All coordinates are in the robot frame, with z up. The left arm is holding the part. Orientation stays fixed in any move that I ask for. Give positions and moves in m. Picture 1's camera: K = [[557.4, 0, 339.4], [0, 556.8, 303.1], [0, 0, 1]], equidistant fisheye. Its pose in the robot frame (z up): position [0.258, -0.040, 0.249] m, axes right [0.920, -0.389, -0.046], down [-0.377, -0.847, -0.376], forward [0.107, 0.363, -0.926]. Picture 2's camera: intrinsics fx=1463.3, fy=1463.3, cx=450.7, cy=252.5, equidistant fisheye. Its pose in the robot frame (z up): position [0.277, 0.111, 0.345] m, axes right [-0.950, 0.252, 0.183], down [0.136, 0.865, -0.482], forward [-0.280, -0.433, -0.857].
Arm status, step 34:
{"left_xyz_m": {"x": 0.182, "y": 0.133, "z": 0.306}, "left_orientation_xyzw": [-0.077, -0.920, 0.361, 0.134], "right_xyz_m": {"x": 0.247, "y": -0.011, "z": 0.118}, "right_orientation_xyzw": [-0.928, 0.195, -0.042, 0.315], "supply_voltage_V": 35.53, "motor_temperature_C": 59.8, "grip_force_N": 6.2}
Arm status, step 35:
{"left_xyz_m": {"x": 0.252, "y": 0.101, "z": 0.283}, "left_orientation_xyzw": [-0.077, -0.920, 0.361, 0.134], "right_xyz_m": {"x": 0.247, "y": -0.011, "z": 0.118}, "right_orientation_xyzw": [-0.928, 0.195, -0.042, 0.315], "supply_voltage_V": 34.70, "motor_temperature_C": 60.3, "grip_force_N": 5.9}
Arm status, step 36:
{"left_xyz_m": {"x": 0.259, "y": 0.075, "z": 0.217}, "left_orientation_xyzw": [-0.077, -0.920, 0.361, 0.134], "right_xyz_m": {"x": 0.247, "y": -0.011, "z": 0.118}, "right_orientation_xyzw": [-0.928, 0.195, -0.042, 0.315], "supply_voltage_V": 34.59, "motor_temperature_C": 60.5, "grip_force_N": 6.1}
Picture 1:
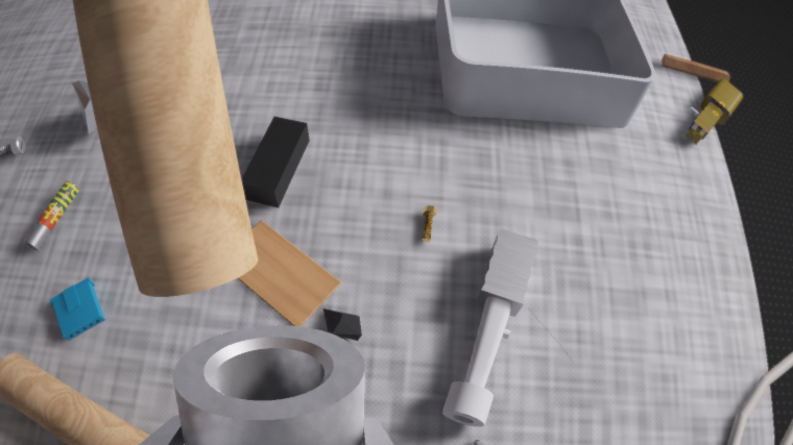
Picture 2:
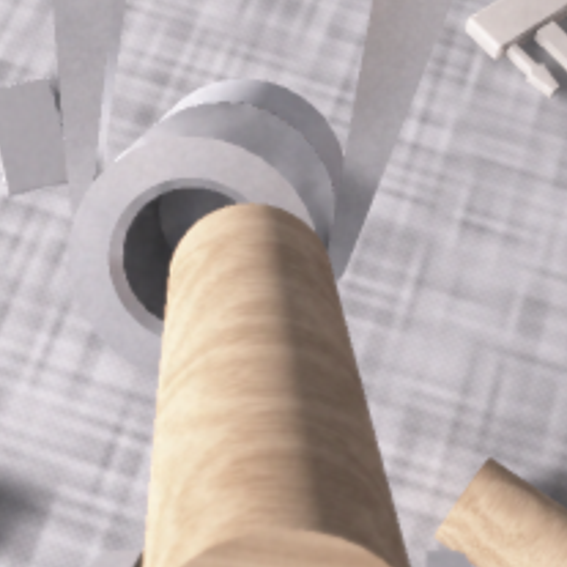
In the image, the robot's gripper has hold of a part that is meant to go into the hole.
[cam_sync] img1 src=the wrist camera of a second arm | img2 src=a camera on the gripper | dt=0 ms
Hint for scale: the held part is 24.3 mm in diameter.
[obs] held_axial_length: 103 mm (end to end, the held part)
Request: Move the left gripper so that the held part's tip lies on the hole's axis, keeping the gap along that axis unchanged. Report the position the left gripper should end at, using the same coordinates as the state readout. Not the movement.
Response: {"x": 0.271, "y": 0.074, "z": 0.212}

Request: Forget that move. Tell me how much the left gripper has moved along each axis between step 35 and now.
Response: {"x": 0.007, "y": -0.026, "z": -0.066}

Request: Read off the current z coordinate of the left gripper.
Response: 0.217 m
